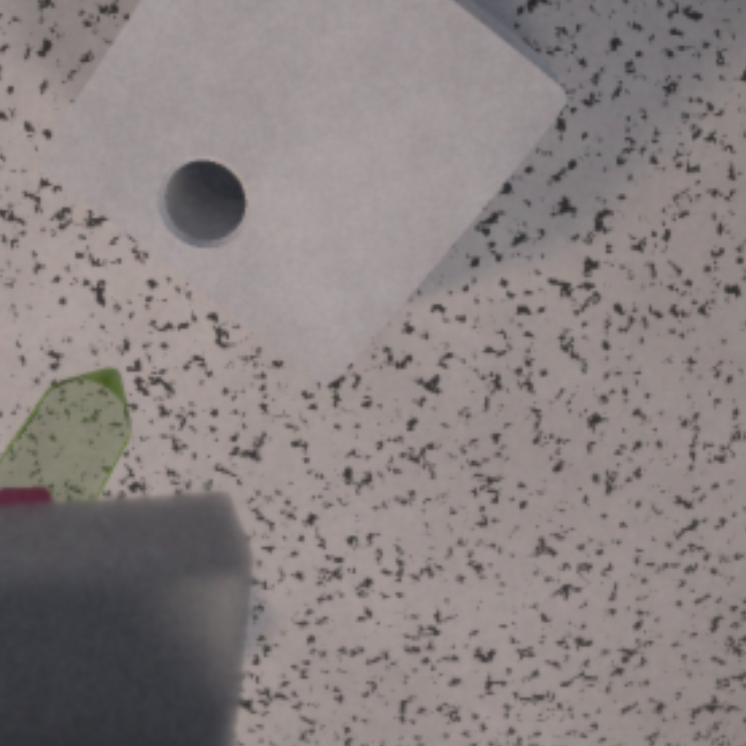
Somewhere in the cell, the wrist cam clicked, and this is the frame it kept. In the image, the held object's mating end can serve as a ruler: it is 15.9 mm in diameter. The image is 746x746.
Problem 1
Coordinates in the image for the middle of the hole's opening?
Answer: [203, 202]
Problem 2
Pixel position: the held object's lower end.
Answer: [110, 377]
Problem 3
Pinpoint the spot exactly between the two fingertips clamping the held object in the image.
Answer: [5, 564]
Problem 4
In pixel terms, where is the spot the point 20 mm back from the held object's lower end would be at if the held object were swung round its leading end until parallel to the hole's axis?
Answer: [72, 428]
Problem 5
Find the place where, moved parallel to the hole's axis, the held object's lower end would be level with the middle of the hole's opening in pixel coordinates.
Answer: [174, 289]
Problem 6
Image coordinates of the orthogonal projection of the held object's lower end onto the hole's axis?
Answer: [144, 275]
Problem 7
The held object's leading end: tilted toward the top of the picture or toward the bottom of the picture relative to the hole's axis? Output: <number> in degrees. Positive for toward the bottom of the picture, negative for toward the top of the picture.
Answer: -6
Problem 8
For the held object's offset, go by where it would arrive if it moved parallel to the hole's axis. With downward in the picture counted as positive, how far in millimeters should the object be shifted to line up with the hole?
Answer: -19.5 mm
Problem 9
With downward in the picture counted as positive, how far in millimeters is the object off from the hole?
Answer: +19.5 mm
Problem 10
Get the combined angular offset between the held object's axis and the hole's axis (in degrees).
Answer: 6
